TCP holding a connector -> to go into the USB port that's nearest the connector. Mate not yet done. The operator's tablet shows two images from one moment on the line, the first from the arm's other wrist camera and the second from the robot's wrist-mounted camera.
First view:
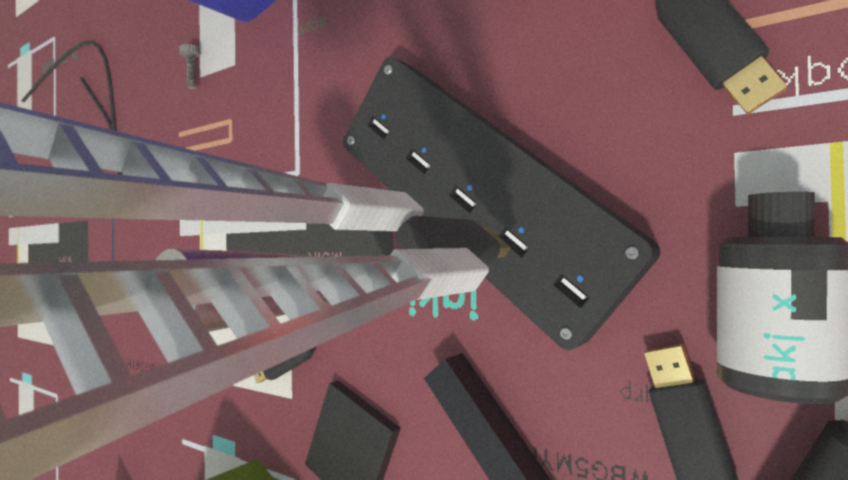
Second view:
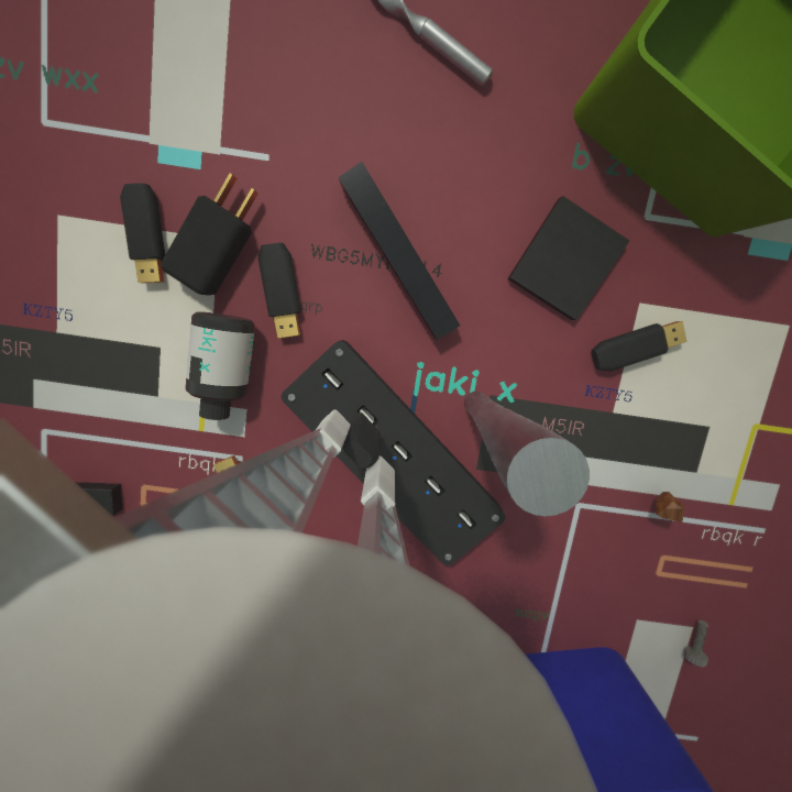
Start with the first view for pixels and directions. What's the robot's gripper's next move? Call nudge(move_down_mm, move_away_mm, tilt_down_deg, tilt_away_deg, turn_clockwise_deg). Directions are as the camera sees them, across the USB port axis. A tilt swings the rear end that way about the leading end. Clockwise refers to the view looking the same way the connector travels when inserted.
nudge(0.0, 0.0, 0, 0, 0)
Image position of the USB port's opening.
[513, 241]
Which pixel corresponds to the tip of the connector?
[495, 242]
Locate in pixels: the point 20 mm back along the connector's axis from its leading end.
[466, 242]
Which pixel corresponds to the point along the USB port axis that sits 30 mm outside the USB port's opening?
[472, 242]
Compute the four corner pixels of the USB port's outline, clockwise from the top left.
[504, 226], [530, 246], [521, 258], [497, 237]
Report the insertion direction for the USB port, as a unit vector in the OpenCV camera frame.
[0.58, 0.00, 0.82]
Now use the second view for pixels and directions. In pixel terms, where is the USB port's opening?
[367, 416]
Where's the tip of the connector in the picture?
[366, 422]
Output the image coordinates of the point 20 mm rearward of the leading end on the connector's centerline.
[363, 433]
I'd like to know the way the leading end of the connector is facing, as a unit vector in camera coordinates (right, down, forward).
[0.00, -0.17, 0.99]
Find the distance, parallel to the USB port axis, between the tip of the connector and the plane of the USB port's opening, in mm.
14.2 mm
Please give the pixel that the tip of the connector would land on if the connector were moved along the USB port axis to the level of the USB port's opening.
[367, 416]
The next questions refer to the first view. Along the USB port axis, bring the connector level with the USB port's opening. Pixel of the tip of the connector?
[513, 241]
